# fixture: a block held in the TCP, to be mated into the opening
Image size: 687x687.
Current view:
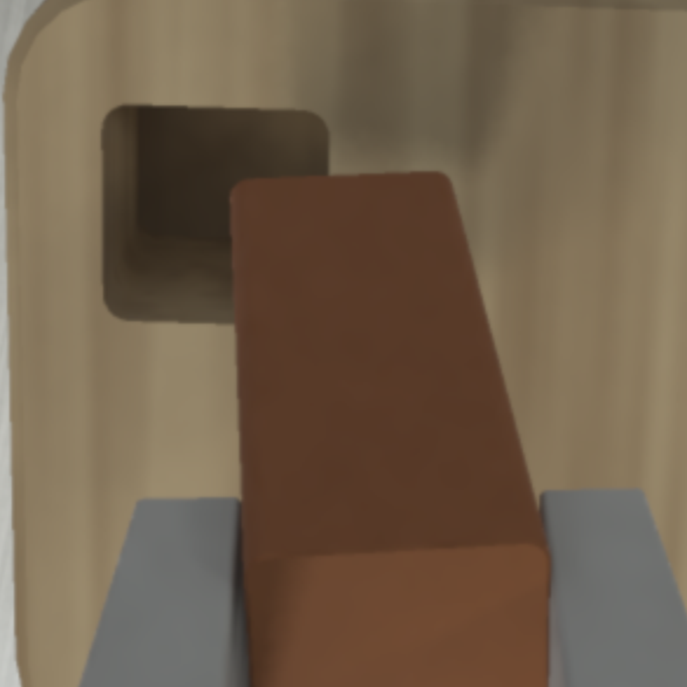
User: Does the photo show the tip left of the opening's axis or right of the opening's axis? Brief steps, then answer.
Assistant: Tip at (344, 275), opening at (214, 217)
Gap along the axis ≈ 12.2 mm
Pushed straight in, it lands at (348, 233)
Its miss has a component of 134.3 px right
Scale that way ≈ 11.35 px/mm
Offset = 134.3 / 11.35 = 11.8 mm
So: right
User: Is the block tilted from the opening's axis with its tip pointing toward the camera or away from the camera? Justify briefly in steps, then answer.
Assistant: Tip at (344, 275)
50 mm back along its center line: (390, 605)
If it were straight, that would be at (319, 514)
The difference has a component of 79.9 px away from the camera
At about 14.58 px/mm, that's 79.9 / 14.58 = 5.5 mm
Its back end leans asin(5.5 / 50) = 6° that way, so its tip points toward the camera
So: toward
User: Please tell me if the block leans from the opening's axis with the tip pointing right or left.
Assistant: left
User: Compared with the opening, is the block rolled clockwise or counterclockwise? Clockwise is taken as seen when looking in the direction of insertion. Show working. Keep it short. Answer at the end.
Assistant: Across its tip, its midline runs from (234, 280) to (453, 269)
Matched to the opening, that would run from (234, 275) to (453, 274)
So it's rolled about 3° counterclockwise
So: counterclockwise
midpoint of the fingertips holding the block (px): (392, 594)
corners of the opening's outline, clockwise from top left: (101, 103), (330, 110), (325, 327), (102, 320)
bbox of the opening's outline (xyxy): [101, 103, 330, 327]
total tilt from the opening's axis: 9°
